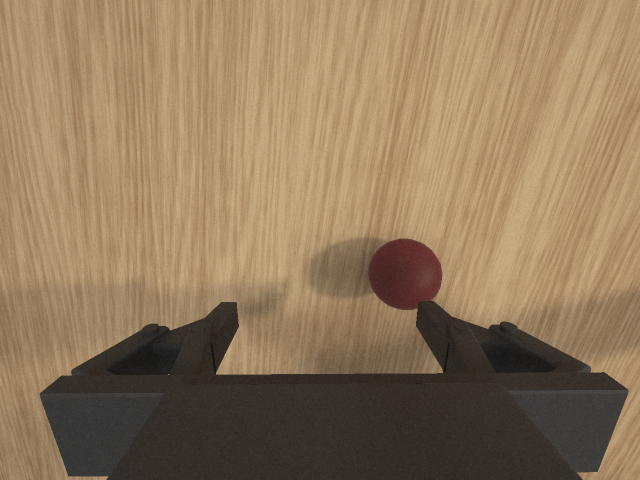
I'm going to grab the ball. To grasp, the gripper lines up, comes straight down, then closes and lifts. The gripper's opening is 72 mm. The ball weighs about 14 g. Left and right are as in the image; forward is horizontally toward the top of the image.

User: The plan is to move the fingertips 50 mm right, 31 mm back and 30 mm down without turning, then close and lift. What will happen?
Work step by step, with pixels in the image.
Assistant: Open fingertips: (351, 335) and (484, 334)
Their height above the table: 19 mm
Way in: clear.
Between the pads: nothing. They close 11 mm to the side of it.
Answer: The fingers miss it, and close on air.
